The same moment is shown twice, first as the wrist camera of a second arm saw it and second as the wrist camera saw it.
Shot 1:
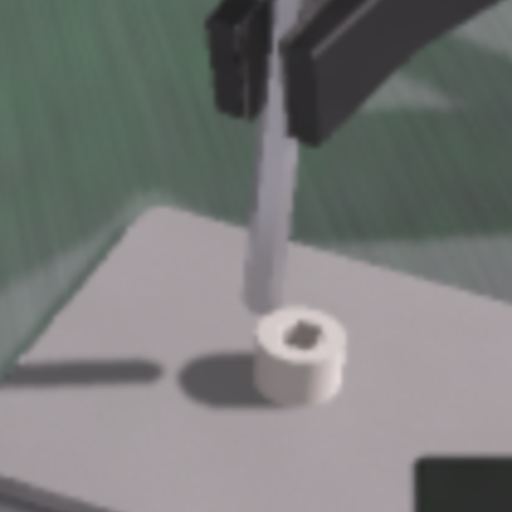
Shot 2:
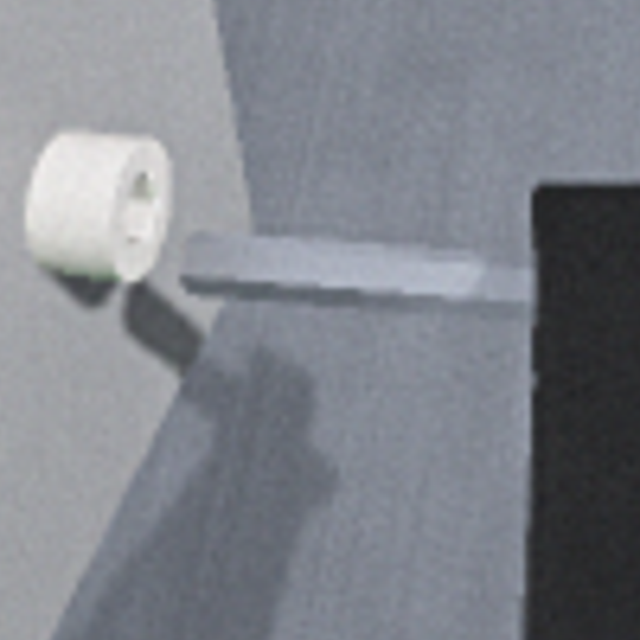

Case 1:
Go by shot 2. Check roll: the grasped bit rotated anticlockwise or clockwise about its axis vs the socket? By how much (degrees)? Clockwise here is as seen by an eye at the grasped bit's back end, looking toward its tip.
Hard to tell from this view: probably between 5° clockwise and 26° anticlockwise. A closer look or another angle would help.
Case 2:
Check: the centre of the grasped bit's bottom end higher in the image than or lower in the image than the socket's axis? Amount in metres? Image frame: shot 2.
lower, 0.004 m
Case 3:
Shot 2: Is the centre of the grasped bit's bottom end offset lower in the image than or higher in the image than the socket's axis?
lower
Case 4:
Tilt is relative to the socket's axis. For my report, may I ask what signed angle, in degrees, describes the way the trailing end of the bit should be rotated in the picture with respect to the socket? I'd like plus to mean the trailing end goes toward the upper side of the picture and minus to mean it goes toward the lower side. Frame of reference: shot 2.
-2°
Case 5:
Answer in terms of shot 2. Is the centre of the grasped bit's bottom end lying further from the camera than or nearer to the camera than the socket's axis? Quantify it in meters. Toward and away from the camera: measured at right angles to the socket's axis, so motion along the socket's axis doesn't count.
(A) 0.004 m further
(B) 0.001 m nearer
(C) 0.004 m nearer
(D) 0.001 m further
A
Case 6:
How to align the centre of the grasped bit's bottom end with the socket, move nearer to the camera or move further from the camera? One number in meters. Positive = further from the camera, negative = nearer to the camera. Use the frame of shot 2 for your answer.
-0.004
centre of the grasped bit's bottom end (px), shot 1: (261, 305)
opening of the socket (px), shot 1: (301, 334)
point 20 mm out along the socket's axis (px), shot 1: (315, 208)
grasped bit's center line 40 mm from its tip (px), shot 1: (286, 43)
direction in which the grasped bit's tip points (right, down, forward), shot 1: [-0.12, 0.79, 0.60]
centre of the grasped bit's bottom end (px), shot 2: (188, 262)
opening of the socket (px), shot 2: (141, 209)
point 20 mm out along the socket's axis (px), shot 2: (366, 234)
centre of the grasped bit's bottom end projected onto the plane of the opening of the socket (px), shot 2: (154, 258)
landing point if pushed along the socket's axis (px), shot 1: (259, 324)
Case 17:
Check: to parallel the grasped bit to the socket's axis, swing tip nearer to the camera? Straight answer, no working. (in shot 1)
yes
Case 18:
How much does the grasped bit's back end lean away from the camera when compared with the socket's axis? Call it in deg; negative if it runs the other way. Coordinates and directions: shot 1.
-2
